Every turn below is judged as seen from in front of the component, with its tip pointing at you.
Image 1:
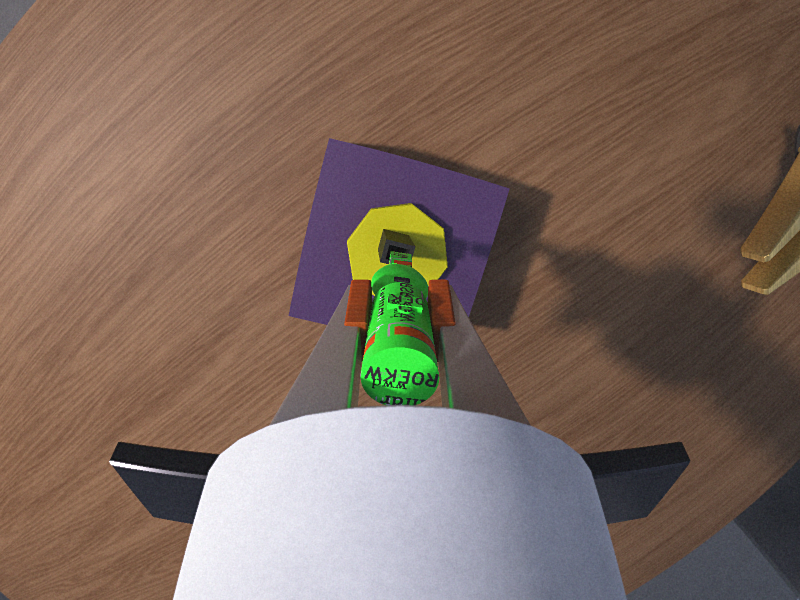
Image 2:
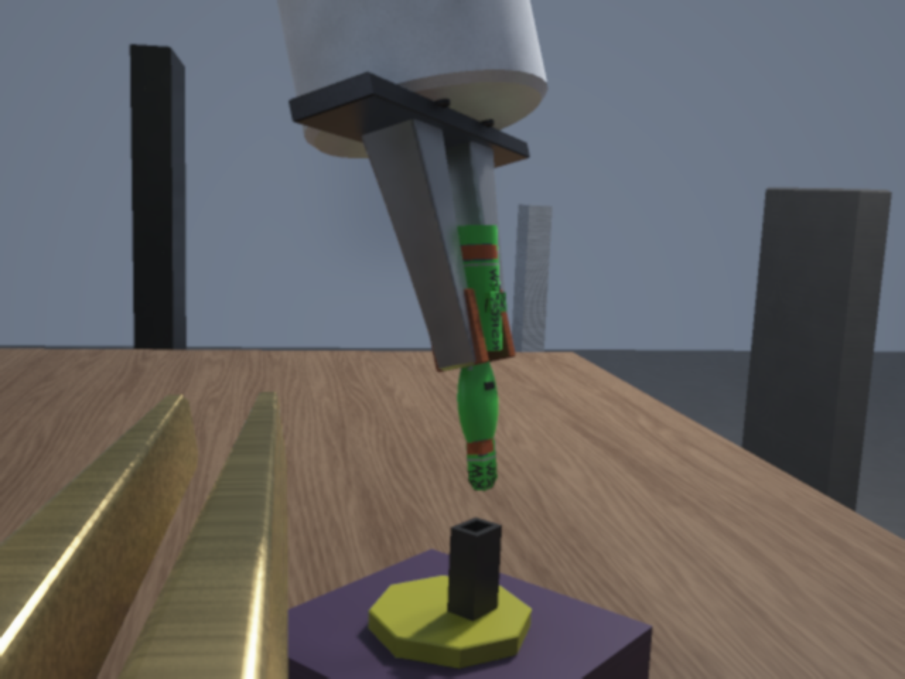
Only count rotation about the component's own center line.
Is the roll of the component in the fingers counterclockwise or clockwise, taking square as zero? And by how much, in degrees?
Counterclockwise, 9°
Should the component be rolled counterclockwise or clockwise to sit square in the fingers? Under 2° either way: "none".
Clockwise
